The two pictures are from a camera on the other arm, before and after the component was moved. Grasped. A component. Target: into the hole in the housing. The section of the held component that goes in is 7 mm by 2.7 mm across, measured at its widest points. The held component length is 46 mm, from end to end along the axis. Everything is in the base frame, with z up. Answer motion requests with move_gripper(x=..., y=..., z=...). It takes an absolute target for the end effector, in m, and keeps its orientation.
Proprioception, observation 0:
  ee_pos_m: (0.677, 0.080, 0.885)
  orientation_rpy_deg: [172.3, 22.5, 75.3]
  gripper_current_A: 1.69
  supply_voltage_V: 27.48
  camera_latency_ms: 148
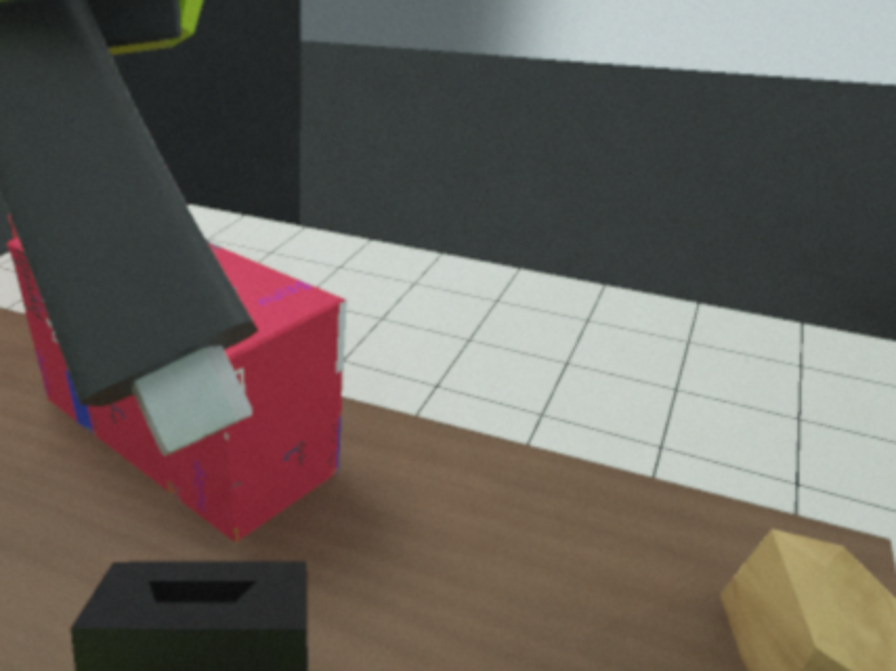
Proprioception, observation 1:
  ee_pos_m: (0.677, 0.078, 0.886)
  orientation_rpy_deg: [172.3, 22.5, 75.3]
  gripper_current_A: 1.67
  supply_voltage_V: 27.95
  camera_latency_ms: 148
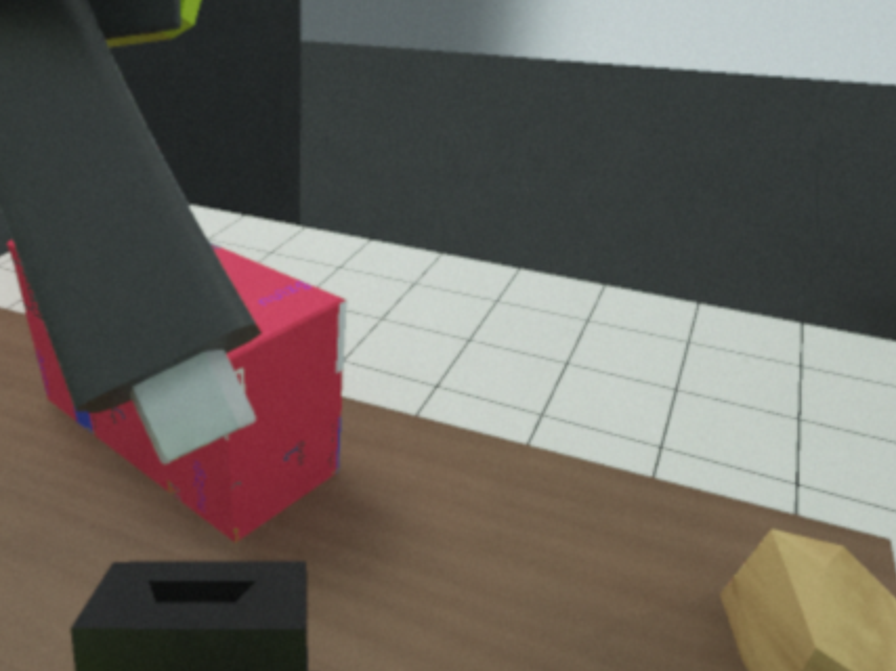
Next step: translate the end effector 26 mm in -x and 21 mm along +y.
move_gripper(x=0.651, y=0.099, z=0.886)
